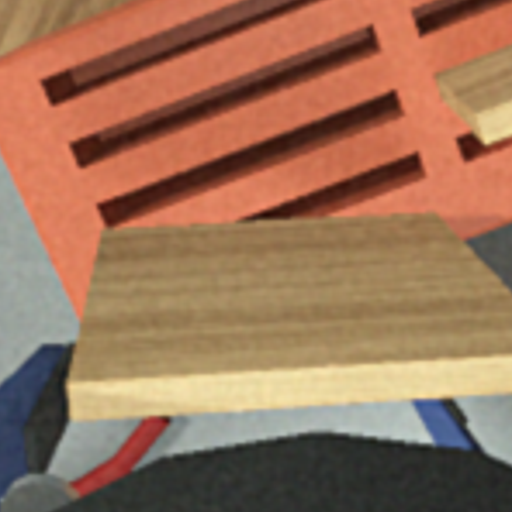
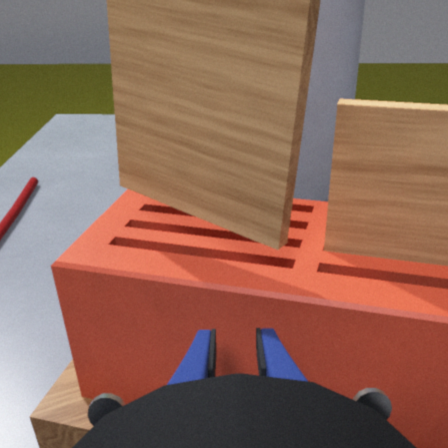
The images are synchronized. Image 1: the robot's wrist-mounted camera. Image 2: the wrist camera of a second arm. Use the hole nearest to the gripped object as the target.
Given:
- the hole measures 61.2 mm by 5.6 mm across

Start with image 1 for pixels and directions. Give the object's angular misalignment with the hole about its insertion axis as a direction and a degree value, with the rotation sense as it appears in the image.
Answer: clockwise 19.5 deg
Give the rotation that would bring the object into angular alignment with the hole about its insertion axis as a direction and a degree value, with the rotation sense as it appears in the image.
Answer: anticlockwise 19.5 deg
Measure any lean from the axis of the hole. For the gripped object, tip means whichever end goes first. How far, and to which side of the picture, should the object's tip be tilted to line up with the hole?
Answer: 4.6° to the right
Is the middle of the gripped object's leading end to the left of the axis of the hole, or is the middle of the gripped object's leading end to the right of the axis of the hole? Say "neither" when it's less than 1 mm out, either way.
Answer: neither
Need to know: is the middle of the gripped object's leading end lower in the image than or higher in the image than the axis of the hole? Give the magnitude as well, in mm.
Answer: 1 mm higher
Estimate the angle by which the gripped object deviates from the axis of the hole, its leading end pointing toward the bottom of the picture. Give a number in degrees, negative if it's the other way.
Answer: 0.6
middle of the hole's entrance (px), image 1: (273, 220)
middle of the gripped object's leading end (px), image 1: (270, 233)
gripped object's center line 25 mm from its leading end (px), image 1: (283, 270)
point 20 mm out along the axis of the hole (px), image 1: (274, 248)
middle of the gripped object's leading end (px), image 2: (197, 212)
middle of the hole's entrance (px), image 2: (199, 251)
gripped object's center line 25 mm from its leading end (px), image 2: (199, 133)
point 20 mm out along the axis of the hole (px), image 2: (196, 193)
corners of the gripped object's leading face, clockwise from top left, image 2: (119, 186), (130, 181), (287, 243), (278, 250)
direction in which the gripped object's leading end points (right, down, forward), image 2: [-0.05, 0.79, 0.61]
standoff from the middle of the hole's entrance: 13 mm
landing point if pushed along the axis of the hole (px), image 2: (199, 249)
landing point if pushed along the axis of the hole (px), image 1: (270, 215)
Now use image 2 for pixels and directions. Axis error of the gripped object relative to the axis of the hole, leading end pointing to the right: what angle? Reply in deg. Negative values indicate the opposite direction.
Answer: -3.9
